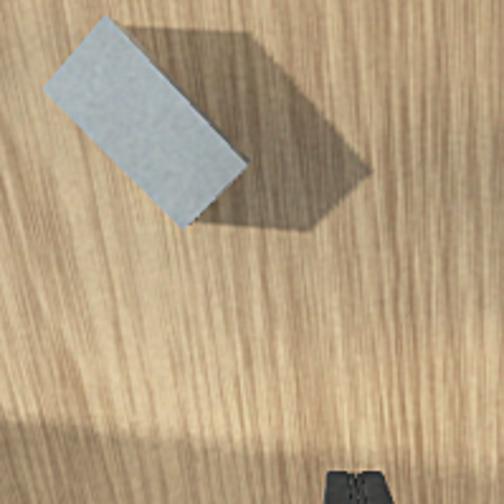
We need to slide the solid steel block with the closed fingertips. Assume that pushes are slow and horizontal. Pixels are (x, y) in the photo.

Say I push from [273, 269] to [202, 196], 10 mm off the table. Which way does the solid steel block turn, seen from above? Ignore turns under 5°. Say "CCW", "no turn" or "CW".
no turn
